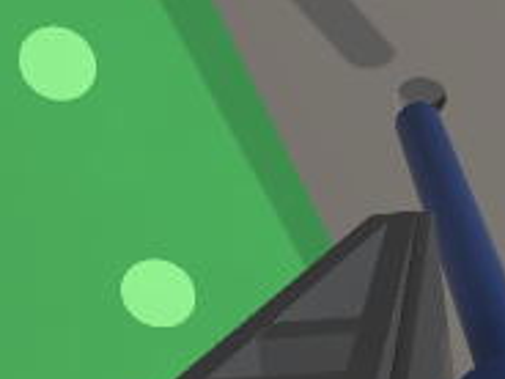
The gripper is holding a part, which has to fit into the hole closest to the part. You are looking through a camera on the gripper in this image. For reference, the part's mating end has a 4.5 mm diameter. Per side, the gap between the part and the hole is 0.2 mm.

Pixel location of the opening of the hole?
[420, 97]
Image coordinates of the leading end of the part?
[418, 124]
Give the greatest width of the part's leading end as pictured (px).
47
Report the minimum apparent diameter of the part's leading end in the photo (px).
43
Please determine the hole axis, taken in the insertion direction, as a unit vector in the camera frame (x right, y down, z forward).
[0.02, -0.53, 0.85]
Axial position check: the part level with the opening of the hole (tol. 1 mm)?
No
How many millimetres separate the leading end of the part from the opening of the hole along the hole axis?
7 mm
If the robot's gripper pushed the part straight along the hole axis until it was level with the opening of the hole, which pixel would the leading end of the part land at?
[421, 78]
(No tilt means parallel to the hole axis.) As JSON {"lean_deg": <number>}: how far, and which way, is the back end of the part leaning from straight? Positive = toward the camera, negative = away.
{"lean_deg": 20}
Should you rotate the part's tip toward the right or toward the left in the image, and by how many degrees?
Toward the right, 9°
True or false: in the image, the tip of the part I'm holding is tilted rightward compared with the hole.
False
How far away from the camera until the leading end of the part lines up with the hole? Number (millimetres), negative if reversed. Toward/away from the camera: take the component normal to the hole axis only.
2
